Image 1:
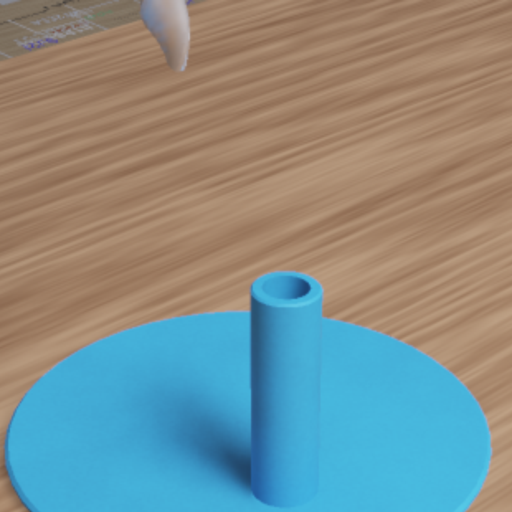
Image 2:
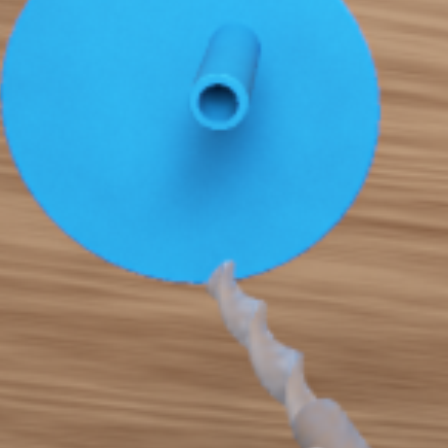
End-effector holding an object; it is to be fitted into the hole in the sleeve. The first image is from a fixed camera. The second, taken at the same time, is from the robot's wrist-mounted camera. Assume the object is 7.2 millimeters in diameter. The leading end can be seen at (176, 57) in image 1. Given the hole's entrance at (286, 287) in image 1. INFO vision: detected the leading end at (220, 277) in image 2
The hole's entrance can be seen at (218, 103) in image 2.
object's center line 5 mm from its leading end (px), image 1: (169, 31)
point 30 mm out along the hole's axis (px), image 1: (287, 115)
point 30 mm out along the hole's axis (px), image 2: (201, 159)
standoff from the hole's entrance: 34.9 mm
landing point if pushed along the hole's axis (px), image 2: (236, 196)
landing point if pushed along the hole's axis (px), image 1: (182, 257)
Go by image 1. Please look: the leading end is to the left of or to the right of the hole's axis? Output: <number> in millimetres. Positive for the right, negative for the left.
-17.0
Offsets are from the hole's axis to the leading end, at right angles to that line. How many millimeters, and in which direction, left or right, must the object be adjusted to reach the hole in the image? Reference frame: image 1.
17.0 mm, right
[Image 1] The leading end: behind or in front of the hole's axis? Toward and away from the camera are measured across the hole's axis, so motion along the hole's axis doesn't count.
behind
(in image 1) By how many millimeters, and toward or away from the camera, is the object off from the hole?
10.2 mm away from the camera.
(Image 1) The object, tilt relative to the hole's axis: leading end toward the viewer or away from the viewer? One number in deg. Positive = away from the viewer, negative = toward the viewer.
18
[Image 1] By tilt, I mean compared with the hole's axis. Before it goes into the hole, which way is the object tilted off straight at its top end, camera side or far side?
Camera side
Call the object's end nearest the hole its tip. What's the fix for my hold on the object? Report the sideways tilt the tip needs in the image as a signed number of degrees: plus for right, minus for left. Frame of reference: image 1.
-10°
